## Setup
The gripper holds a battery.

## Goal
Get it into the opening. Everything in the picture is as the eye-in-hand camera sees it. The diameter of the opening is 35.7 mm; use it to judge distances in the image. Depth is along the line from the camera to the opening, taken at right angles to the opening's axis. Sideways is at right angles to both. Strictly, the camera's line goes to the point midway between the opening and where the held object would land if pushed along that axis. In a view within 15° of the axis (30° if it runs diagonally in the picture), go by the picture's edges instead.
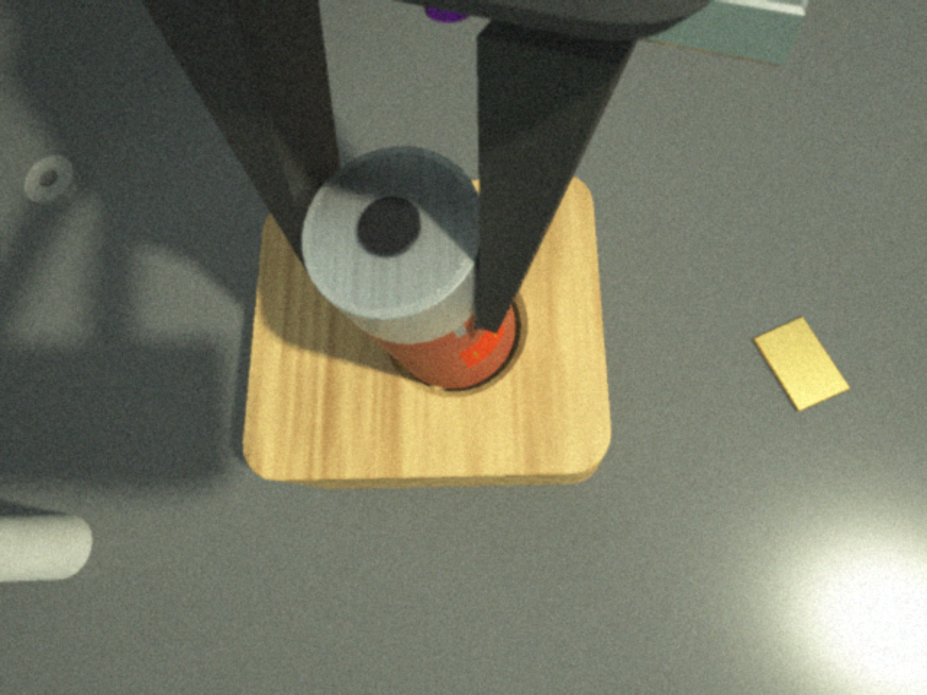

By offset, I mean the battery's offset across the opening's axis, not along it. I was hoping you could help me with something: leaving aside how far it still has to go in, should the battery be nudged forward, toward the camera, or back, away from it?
back

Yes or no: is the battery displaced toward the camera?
Yes

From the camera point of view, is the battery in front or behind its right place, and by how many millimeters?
In front, 1 mm
